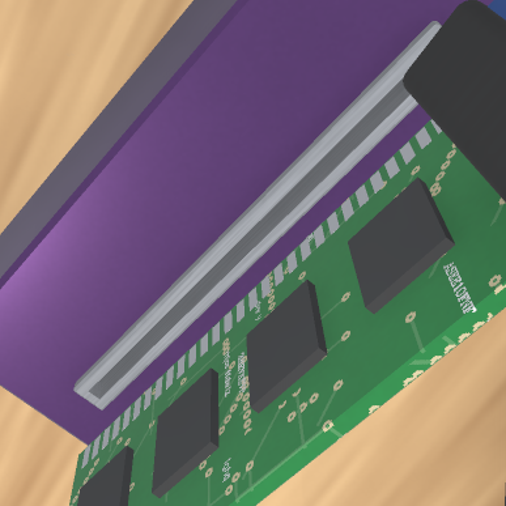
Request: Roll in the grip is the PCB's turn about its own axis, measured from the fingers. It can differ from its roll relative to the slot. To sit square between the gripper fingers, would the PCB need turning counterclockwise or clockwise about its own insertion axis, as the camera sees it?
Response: Counterclockwise
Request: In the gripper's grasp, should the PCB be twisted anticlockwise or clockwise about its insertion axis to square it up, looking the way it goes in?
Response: Anticlockwise
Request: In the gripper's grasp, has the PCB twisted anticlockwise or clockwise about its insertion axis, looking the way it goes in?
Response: Clockwise
